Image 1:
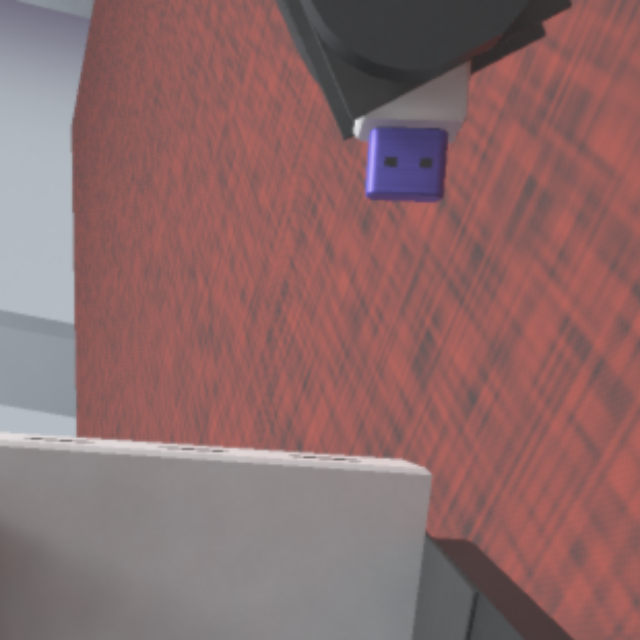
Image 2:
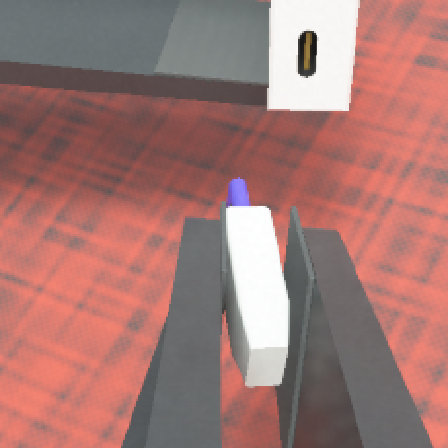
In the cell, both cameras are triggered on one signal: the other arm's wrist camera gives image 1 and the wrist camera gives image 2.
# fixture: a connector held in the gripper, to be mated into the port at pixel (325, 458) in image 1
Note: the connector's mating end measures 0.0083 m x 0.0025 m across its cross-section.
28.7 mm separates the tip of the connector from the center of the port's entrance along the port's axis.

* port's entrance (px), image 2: [307, 54]
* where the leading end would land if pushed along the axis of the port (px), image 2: [243, 73]
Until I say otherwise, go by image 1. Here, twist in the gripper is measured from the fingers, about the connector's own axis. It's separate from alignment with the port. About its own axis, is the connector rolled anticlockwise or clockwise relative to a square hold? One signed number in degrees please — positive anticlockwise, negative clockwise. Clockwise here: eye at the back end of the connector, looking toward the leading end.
0
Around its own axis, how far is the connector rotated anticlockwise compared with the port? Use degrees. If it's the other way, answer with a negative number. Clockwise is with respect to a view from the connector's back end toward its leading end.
-5
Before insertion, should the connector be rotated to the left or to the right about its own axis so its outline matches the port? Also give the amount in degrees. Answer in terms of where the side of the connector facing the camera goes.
5 degrees right
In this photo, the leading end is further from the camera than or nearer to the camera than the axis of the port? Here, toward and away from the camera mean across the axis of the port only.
nearer
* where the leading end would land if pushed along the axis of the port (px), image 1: [373, 468]
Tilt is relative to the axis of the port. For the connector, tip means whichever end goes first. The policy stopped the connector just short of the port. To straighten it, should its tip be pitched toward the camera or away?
Its tip should be pitched away from the camera.
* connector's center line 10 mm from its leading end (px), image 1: [411, 102]
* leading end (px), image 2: [235, 199]
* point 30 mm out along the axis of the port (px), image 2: [307, 187]
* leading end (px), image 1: [404, 198]
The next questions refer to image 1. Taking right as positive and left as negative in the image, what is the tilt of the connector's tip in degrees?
2°
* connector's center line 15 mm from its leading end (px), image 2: [250, 277]
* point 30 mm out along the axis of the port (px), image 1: [352, 197]
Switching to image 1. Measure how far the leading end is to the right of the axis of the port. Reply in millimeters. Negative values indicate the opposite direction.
5.6
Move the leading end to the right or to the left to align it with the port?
left
